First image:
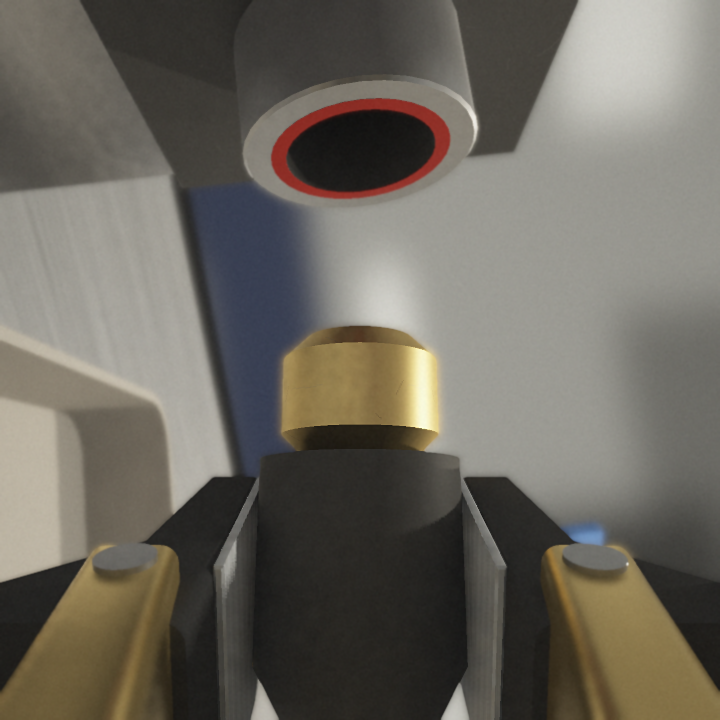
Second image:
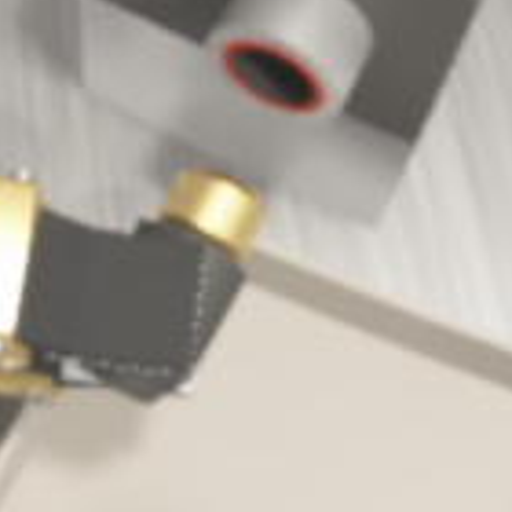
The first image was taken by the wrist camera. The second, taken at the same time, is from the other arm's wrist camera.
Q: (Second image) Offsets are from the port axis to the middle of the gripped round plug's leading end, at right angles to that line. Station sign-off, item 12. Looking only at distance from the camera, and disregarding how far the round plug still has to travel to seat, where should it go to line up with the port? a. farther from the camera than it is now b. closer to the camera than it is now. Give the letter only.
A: b

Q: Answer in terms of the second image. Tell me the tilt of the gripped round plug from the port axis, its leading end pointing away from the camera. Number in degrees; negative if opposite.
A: -7

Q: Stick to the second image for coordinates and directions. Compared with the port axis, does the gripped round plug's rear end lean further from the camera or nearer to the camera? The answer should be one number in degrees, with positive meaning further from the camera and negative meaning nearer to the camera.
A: 7

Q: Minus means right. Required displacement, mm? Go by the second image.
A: 3.0 mm

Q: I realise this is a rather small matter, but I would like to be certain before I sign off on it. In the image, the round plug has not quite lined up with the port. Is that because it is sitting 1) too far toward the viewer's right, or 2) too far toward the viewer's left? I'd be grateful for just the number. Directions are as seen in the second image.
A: 1
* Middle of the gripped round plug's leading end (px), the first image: (360, 340)
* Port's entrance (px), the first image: (361, 155)
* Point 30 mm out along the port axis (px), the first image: (393, 393)
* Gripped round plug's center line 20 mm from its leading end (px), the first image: (360, 514)
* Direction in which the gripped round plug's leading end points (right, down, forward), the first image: [0.00, -0.97, 0.24]
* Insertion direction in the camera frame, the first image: [-0.12, -0.96, 0.23]
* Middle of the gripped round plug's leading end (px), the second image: (228, 185)
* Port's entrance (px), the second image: (272, 77)
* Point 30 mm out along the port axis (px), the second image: (198, 205)
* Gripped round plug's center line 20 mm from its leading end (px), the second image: (176, 278)
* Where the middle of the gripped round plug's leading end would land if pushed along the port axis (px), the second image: (282, 90)
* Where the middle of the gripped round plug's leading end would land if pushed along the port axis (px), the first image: (338, 168)

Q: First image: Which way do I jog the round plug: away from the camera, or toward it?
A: toward

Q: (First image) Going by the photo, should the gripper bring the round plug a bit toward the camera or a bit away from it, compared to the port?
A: A bit toward the camera, 2.4 mm.

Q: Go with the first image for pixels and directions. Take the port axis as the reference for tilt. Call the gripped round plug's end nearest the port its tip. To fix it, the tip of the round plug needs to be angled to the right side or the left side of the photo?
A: It needs to be angled to the left side.

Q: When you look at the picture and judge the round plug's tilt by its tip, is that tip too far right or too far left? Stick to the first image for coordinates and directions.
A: The tip is too far right.
